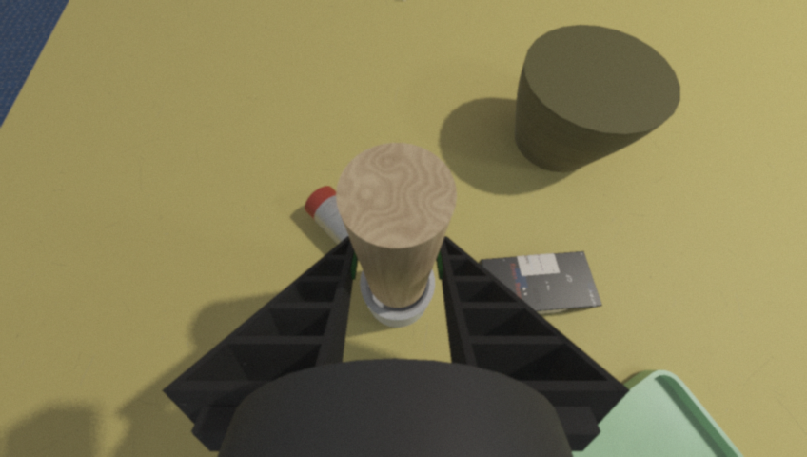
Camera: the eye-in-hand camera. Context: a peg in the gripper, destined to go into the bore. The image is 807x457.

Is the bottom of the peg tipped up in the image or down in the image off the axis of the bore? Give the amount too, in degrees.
0.0°
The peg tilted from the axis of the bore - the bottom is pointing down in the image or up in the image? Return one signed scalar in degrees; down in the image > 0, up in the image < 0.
0.0
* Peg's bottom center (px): (397, 278)
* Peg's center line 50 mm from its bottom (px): (397, 245)
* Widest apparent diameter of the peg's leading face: 58 px
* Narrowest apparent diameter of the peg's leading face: 57 px
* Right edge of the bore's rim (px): (427, 281)
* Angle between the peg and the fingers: 59.7°
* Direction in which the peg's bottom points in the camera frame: [0.00, 0.39, 0.92]
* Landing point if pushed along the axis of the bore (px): (397, 282)
